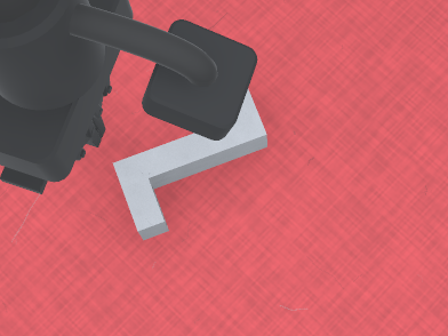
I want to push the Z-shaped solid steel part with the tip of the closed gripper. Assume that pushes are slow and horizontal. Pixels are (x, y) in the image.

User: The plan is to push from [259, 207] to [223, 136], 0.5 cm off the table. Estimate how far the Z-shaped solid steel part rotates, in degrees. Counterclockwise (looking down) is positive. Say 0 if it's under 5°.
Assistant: 24
